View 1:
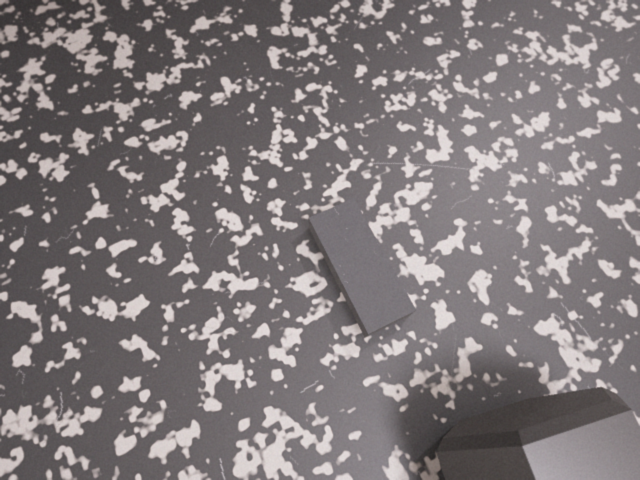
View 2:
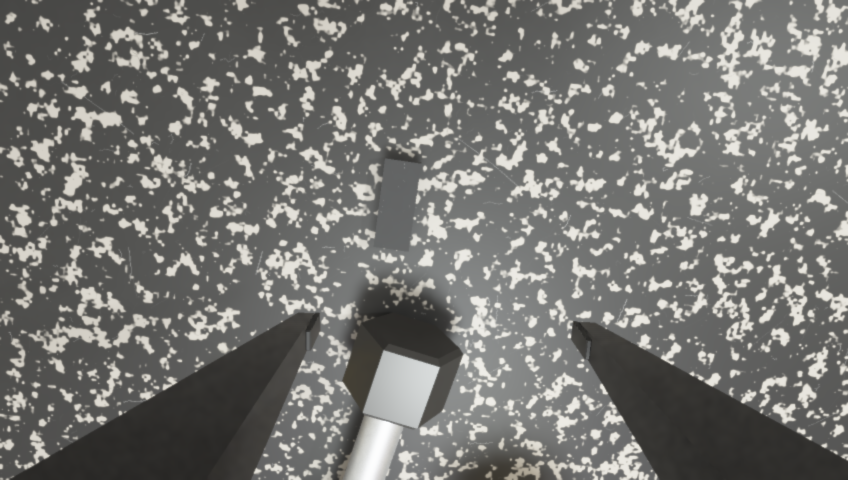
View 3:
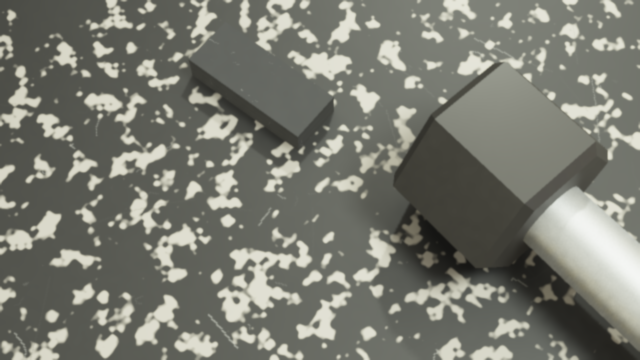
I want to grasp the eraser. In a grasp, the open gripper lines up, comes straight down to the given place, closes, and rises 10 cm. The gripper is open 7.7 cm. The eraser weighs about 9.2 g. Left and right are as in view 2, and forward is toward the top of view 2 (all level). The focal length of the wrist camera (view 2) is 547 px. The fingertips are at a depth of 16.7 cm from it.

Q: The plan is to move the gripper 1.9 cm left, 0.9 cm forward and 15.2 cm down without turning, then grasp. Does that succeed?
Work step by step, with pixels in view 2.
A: Open fingertips: (334, 210) and (468, 215)
Their height above the table: 0.7 cm
Way in: clear.
The fingers overlap it by 0.4 cm from their tips.
Width at the pads: 2.0 cm
Once gripped, the pads press on it head-on.
Weight: about 9.2 g
Center of mass: (397, 204), 0.5 cm horizontally from the middle of where it's gripped
The pads can hold that.
Answer: Yes.
